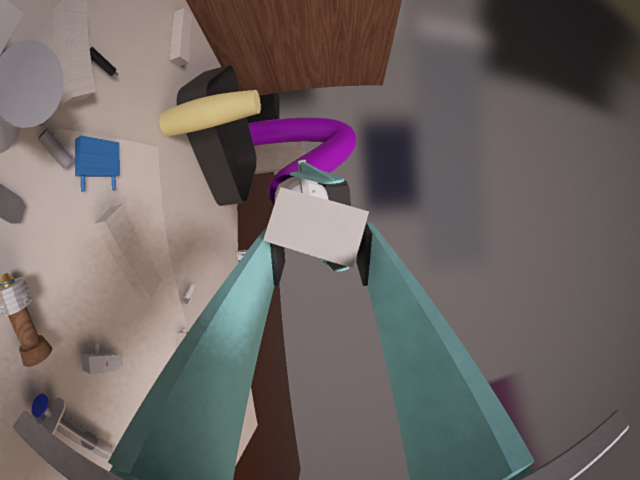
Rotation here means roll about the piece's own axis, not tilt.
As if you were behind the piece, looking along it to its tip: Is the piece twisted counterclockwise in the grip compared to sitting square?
no

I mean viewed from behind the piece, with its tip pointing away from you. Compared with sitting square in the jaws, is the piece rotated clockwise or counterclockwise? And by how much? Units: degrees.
clockwise, 17 degrees

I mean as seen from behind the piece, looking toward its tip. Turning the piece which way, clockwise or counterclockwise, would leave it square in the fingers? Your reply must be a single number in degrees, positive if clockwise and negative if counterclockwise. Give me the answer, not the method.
-17

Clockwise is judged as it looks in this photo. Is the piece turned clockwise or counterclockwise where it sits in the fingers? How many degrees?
clockwise, 17 degrees
